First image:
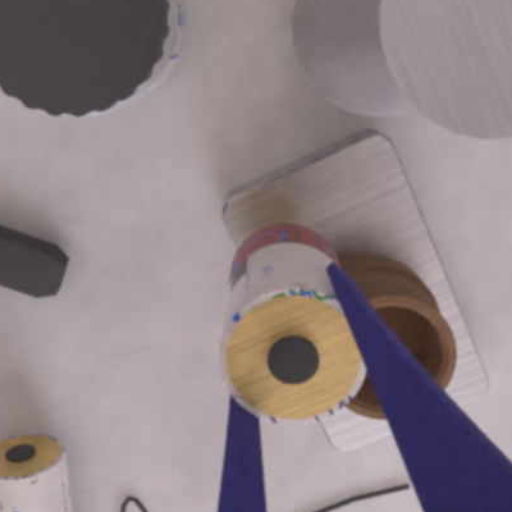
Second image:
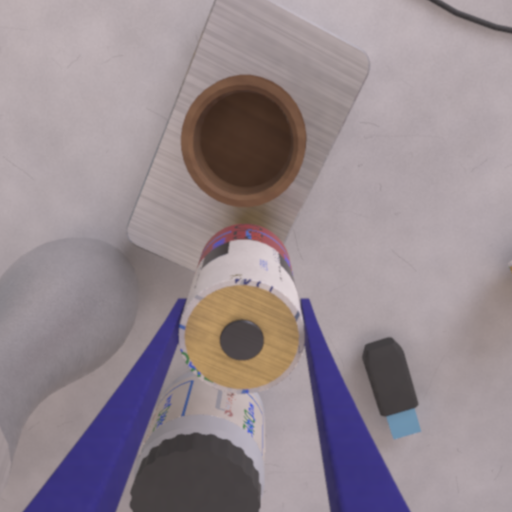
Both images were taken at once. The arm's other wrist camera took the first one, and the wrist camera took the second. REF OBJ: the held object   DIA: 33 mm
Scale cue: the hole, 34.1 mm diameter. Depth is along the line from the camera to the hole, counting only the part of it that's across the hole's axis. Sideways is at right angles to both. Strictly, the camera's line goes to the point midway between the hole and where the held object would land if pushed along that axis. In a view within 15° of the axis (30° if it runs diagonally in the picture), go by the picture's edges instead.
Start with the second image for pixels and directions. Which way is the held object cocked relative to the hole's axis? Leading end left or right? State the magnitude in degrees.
1° left

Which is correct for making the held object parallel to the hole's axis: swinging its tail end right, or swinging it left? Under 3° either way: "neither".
neither

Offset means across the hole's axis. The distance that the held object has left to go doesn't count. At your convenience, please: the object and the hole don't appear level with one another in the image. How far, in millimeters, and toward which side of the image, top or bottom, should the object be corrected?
Toward the top, 42.8 mm

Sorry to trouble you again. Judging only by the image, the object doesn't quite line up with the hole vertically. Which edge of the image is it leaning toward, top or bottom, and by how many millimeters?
Bottom, 42.8 mm

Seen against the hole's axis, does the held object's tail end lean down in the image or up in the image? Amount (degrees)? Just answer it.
2° down

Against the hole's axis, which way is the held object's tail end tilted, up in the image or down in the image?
down
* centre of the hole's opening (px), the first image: [389, 359]
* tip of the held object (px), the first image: [285, 276]
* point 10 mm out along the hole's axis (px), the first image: [396, 372]
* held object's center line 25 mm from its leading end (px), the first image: [287, 304]
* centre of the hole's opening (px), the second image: [243, 144]
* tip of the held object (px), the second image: [245, 268]
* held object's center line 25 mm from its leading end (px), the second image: [243, 292]
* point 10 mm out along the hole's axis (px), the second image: [241, 146]
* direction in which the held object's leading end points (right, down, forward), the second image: [-0.02, -0.38, 0.92]
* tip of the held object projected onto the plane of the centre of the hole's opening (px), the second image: [245, 267]
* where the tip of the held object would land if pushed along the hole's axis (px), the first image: [284, 275]
